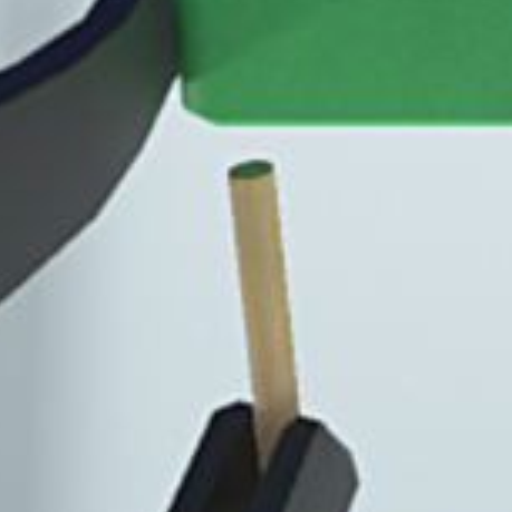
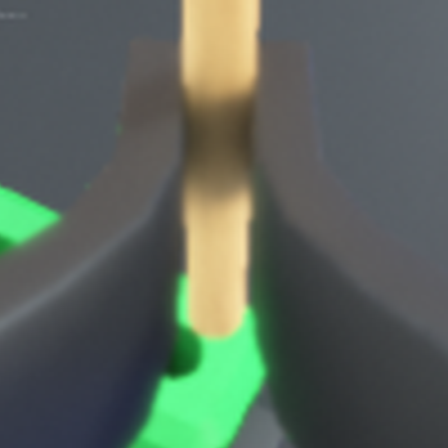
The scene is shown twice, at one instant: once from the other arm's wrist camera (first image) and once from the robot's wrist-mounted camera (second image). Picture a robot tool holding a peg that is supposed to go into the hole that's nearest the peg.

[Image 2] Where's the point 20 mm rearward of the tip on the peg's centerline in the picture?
(217, 197)
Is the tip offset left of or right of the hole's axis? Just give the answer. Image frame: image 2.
Right
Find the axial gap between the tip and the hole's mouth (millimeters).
8.1
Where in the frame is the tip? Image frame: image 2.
(215, 312)
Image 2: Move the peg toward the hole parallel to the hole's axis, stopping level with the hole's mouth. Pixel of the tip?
(202, 362)
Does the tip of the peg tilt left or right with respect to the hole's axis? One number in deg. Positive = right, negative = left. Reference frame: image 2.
+6
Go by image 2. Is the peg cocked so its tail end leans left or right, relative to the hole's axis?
Left
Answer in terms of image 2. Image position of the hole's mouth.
(172, 349)
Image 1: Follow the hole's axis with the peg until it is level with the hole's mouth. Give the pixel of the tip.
(244, 92)
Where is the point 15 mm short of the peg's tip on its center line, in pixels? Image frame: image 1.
(267, 318)
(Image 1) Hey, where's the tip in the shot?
(250, 169)
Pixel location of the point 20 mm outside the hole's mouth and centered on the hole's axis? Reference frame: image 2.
(203, 219)
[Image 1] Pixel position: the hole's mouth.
(274, 94)
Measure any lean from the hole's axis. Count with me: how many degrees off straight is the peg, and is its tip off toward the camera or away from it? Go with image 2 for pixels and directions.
8 degrees, away from the camera.
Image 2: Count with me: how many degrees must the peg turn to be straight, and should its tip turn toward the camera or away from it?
8 degrees, toward the camera.
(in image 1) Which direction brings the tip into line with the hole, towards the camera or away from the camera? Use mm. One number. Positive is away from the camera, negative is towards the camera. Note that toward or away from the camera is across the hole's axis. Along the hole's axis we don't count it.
-0.8
